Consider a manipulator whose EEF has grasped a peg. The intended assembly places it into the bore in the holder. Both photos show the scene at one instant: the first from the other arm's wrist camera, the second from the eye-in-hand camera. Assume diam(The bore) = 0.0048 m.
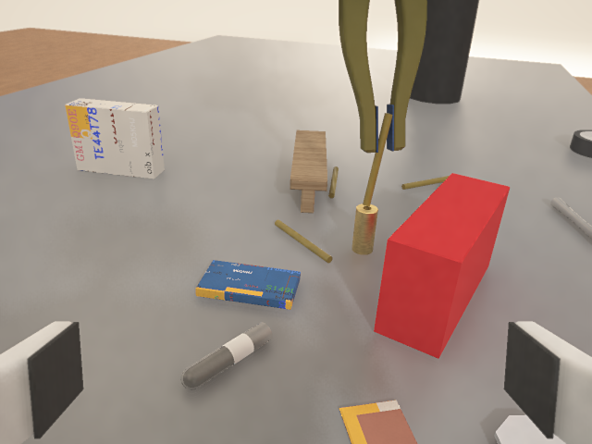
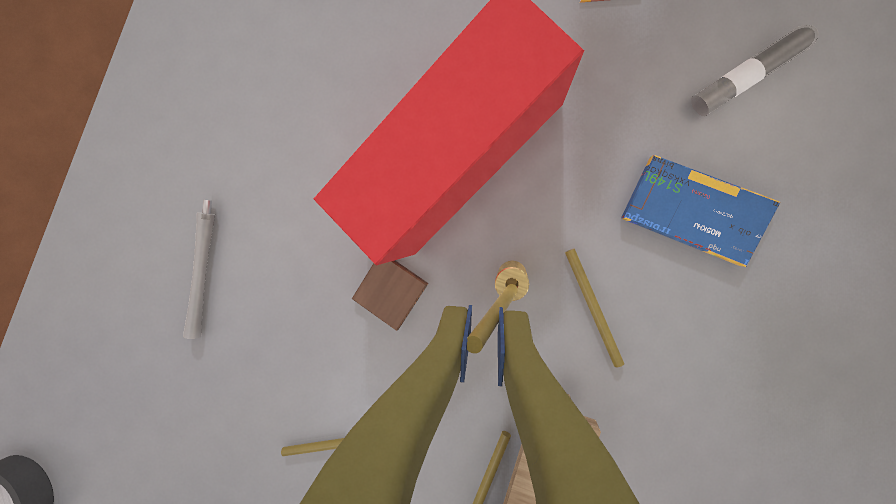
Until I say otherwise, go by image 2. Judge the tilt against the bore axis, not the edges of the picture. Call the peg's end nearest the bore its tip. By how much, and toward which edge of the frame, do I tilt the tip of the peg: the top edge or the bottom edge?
5° toward the bottom edge
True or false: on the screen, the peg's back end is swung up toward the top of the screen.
False
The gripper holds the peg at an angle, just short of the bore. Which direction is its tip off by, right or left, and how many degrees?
Right, 9 degrees
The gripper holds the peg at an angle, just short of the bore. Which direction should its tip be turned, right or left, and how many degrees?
Left, 9 degrees
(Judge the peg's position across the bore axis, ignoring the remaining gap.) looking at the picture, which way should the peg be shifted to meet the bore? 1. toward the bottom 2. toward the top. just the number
2
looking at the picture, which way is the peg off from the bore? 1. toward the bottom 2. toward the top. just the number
1
